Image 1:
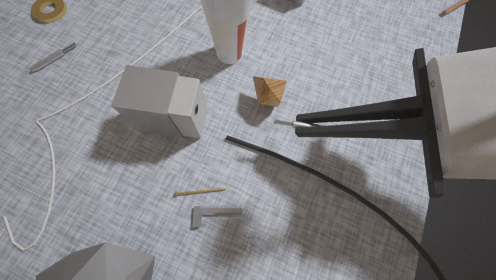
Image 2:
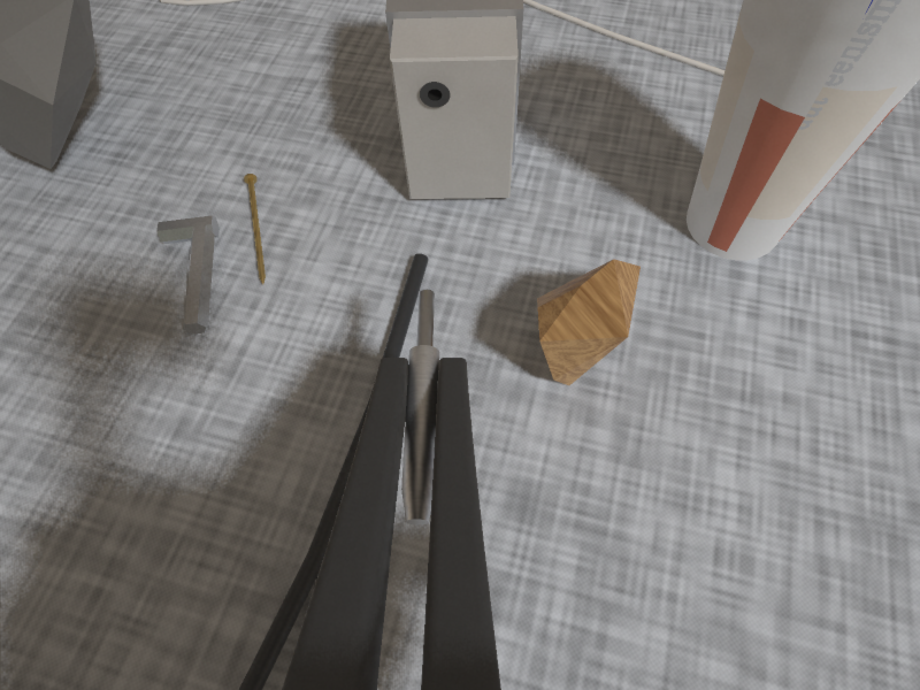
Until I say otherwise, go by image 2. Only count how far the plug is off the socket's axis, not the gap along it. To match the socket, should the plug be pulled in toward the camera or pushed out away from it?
Pulled in
